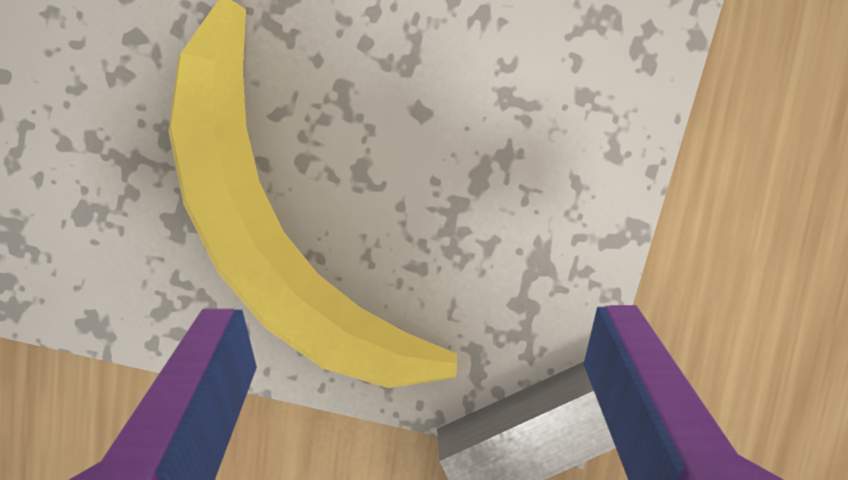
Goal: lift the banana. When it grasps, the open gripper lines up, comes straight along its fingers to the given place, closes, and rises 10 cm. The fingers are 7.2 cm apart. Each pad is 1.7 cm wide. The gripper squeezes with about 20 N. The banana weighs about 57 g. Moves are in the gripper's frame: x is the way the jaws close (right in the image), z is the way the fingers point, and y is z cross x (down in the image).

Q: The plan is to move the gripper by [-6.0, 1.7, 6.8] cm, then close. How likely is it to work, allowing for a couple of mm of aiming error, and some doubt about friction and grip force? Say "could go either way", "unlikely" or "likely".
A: could go either way

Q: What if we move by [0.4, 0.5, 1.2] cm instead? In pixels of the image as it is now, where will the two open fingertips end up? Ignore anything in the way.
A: [284, 316] and [585, 314]

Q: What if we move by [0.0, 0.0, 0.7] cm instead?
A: [259, 317] and [580, 315]

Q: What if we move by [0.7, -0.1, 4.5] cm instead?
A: [319, 227] and [568, 225]

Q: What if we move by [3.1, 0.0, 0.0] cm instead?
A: [397, 337] and [734, 334]
